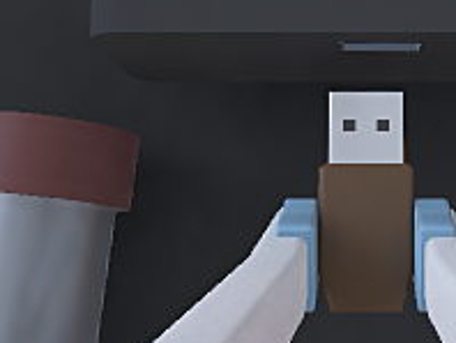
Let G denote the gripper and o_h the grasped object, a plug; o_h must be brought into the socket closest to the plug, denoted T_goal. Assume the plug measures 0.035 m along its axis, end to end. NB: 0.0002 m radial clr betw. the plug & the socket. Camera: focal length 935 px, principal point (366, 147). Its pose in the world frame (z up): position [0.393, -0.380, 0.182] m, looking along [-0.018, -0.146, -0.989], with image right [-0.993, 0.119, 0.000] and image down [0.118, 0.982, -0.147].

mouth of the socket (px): (380, 46)
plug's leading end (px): (366, 93)
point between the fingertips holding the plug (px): (366, 236)
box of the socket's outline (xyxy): [341, 42, 420, 50]
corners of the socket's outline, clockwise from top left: (341, 42), (420, 42), (418, 50), (342, 50)
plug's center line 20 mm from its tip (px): (366, 216)
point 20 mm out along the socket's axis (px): (380, 170)
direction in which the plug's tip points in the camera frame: [0.00, -0.99, 0.15]
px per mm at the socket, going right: 6.2
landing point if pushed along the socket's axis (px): (366, 50)
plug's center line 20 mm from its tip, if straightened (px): (366, 216)

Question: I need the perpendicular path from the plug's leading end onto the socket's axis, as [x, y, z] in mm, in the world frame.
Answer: [-2.3, 0.3, 2.2]

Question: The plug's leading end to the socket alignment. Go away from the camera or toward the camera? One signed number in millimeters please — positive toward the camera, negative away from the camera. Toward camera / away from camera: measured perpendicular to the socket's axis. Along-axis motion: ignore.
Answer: 2.2

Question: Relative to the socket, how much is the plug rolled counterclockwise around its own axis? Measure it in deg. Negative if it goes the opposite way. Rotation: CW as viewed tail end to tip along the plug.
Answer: 0.0

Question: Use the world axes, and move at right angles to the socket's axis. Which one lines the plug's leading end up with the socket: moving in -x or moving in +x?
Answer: -x

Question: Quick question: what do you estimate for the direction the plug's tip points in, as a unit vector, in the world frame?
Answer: [-0.12, -0.99, 0.00]
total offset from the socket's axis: 3.2 mm
